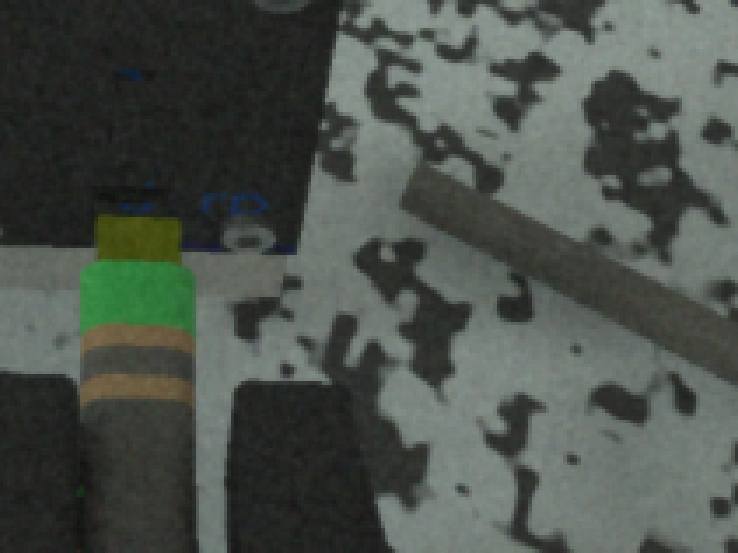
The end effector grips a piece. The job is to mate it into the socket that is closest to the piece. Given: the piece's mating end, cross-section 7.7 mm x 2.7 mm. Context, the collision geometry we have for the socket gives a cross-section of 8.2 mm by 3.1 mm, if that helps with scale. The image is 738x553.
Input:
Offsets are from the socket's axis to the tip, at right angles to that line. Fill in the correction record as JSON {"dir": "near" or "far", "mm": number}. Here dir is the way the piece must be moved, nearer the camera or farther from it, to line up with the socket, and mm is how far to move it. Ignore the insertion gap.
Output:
{"dir": "far", "mm": 6.5}
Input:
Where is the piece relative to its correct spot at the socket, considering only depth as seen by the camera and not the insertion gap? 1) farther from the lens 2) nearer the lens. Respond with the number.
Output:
2
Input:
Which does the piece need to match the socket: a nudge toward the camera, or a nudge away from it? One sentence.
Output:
It needs a nudge away from the camera.
